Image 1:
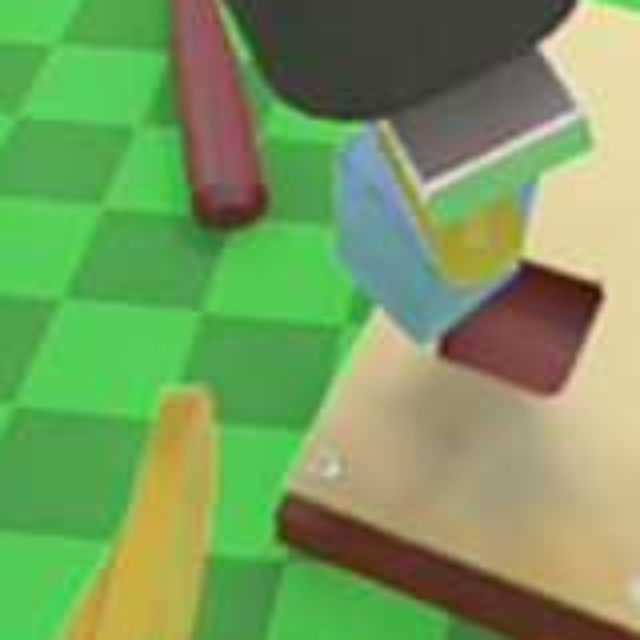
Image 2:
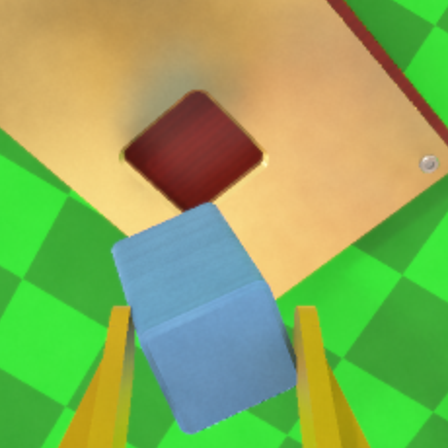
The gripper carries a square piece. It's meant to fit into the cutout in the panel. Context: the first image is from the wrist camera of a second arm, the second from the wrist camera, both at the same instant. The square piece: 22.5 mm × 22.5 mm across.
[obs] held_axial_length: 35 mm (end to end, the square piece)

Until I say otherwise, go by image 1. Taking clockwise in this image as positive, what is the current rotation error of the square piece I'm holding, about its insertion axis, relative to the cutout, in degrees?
+23°

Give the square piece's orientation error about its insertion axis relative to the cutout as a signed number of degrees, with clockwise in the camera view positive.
23°

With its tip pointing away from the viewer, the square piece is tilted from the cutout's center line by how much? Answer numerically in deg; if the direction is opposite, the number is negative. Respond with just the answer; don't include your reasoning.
8

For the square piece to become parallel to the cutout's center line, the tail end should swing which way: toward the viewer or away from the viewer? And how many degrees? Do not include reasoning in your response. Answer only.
8° away

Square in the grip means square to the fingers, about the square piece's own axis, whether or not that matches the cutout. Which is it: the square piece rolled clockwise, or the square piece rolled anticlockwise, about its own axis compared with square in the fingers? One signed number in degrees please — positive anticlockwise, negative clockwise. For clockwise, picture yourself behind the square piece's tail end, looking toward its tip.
20

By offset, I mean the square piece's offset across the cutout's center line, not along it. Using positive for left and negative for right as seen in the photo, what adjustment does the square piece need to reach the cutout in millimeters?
-13.0 mm

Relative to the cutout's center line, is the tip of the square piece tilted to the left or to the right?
Left

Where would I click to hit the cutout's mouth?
[519, 317]

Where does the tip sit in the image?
[425, 261]

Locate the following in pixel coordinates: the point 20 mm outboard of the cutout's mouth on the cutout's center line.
[507, 257]

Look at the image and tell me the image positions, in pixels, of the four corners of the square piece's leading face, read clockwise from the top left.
[336, 255], [430, 182], [514, 267], [420, 344]

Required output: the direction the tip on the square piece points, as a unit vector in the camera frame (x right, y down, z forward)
[-0.08, 0.50, 0.86]

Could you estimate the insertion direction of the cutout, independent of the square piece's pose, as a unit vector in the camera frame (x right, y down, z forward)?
[0.12, 0.58, 0.81]

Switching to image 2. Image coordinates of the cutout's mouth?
[194, 158]

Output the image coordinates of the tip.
[180, 266]

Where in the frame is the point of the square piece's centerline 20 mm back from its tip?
[204, 316]

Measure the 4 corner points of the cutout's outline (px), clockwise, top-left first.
[118, 157], [198, 88], [269, 160], [190, 222]

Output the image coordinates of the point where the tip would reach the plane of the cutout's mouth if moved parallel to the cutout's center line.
[176, 207]

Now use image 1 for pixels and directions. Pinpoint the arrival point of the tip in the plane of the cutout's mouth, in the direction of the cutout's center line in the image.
[444, 327]

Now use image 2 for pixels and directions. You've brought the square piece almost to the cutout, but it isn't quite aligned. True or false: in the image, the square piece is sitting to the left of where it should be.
True
